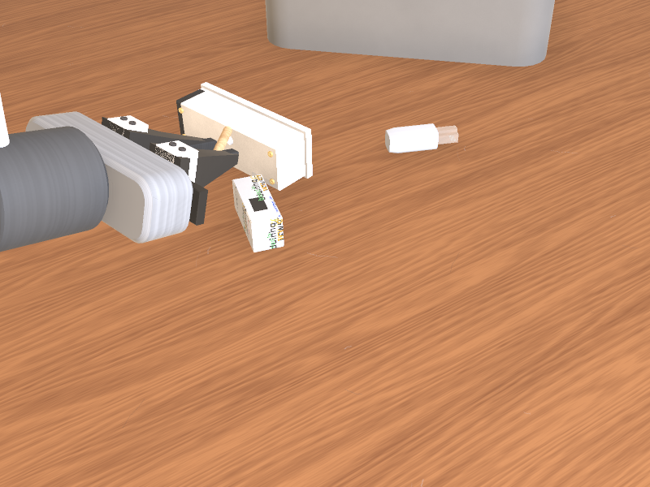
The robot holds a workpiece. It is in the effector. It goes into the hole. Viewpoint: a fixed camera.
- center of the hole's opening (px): (229, 139)
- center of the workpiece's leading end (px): (227, 130)
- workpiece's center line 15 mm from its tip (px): (222, 142)
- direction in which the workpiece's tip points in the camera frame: [0.15, -0.61, 0.78]
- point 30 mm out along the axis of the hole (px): (194, 158)
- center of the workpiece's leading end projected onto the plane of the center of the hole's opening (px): (232, 127)
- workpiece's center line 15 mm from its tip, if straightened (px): (210, 139)
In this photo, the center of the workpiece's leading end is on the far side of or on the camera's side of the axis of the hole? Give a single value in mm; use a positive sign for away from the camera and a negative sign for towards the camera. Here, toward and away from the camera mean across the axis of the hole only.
-10.4
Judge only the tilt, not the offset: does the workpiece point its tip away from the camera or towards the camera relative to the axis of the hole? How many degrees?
27° away
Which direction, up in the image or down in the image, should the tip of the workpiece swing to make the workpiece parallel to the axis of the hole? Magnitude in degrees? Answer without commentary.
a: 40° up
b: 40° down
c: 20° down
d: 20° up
c
